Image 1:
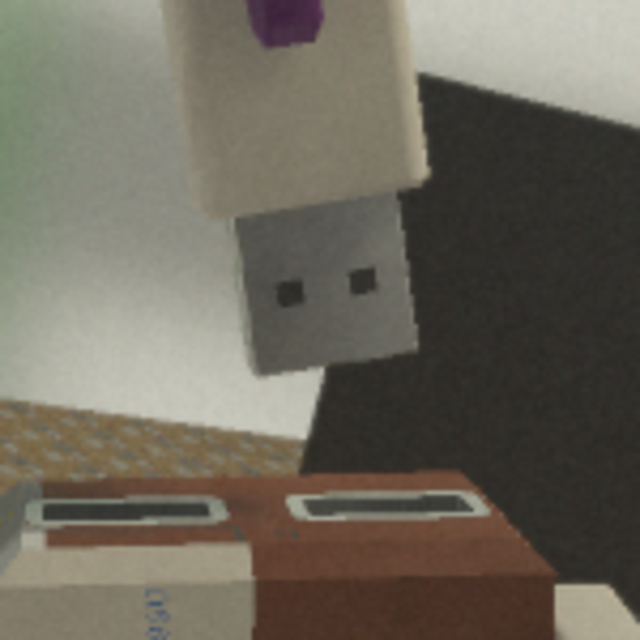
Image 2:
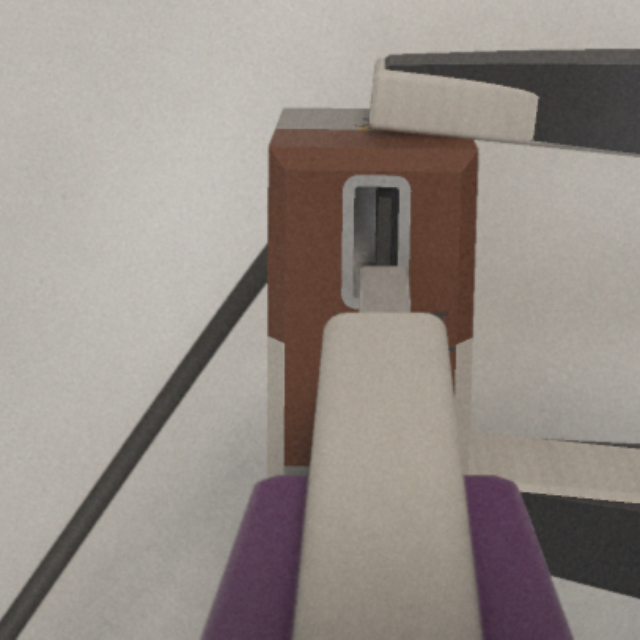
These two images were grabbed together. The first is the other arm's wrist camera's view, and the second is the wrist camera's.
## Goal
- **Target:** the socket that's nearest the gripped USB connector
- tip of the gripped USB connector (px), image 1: [332, 360]
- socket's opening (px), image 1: [386, 505]
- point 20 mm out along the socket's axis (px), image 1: [391, 238]
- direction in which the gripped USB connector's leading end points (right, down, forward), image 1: [0.15, 0.98, 0.15]
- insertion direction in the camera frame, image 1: [0.00, 0.99, 0.16]
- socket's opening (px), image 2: [375, 242]
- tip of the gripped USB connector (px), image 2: [384, 321]
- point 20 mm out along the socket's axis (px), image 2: [380, 312]
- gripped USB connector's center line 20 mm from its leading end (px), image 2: [385, 455]
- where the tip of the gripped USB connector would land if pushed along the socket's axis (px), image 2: [381, 282]
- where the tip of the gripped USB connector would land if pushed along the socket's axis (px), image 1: [330, 509]
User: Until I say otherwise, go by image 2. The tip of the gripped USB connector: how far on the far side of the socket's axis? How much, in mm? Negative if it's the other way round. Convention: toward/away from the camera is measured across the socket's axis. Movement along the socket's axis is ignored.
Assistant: 4.4
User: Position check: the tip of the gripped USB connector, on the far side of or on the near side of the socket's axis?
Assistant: far side
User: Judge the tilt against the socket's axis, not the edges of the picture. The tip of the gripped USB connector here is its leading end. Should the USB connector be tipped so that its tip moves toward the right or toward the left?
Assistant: Its tip should move toward the left.
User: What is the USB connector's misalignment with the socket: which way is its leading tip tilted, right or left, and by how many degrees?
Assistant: Right, 2 degrees
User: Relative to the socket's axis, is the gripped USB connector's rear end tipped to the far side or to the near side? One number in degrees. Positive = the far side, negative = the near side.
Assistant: 9
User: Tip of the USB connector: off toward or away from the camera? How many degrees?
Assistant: Toward, 9°
